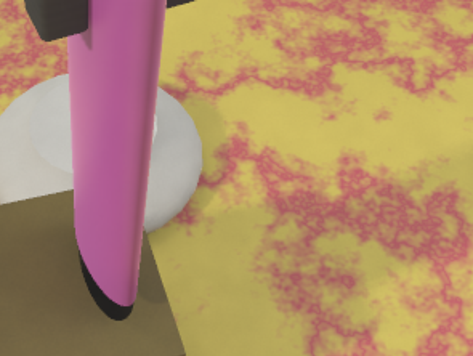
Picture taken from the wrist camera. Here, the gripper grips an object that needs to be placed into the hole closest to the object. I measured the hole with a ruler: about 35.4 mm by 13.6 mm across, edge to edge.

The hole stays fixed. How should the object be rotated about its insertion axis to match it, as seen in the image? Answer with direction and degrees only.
clockwise 8 degrees

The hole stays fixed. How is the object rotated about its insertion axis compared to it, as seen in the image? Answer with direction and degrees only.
counterclockwise 8 degrees

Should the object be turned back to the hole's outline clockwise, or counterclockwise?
clockwise
